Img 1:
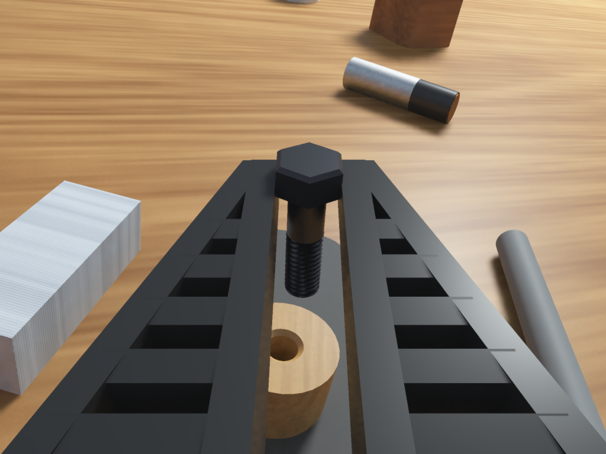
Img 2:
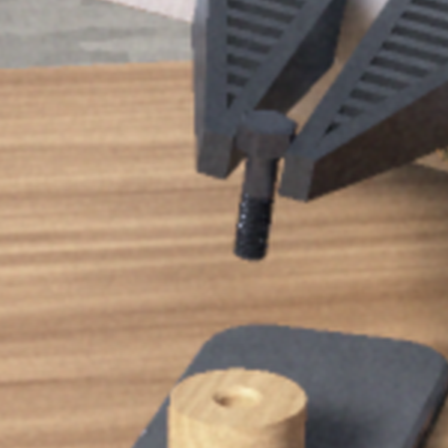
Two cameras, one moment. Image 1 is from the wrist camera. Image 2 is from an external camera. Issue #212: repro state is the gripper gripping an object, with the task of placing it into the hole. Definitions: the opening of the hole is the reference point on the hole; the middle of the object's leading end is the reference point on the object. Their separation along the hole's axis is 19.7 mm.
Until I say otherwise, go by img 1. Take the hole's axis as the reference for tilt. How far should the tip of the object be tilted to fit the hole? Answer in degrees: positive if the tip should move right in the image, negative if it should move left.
-6.8°
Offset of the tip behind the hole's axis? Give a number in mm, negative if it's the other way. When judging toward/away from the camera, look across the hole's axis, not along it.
-5.7
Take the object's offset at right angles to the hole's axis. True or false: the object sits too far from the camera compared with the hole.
False
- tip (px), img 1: (301, 286)
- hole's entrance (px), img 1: (282, 344)
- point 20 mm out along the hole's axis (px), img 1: (302, 257)
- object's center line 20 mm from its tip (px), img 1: (309, 164)
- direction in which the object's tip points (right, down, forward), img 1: [-0.05, 0.78, 0.62]
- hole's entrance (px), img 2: (237, 397)
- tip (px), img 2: (249, 254)
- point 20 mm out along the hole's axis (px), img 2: (239, 267)
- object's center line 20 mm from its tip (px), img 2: (267, 125)
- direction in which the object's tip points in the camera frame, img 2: [-0.13, 0.95, 0.30]
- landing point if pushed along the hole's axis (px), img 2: (248, 381)
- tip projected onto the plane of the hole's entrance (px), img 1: (282, 373)
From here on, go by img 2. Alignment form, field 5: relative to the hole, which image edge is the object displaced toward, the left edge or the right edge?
Right edge
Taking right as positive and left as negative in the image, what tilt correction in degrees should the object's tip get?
6.5°
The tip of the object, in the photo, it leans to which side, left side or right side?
left
